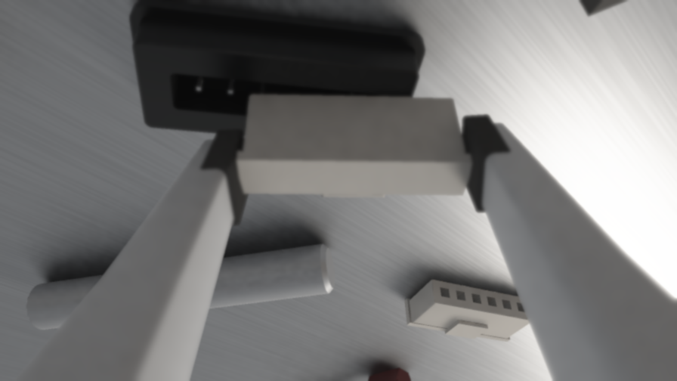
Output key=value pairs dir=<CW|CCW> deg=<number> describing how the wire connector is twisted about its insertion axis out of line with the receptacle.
dir=CCW deg=6
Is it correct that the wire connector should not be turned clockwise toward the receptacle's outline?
No
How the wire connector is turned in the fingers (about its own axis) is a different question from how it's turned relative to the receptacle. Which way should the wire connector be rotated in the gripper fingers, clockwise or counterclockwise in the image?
Counterclockwise
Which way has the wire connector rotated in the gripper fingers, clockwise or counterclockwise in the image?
Clockwise
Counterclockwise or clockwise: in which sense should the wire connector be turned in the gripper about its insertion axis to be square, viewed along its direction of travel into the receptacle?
Counterclockwise
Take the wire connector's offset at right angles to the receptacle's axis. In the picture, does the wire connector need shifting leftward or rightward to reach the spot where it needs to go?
It needs shifting leftward.
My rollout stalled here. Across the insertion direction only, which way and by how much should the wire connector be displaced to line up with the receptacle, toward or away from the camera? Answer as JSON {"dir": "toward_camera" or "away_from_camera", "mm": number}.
{"dir": "toward_camera", "mm": 1.8}
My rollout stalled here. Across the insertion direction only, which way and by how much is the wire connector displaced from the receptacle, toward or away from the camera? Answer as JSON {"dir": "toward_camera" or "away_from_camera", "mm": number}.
{"dir": "away_from_camera", "mm": 1.8}
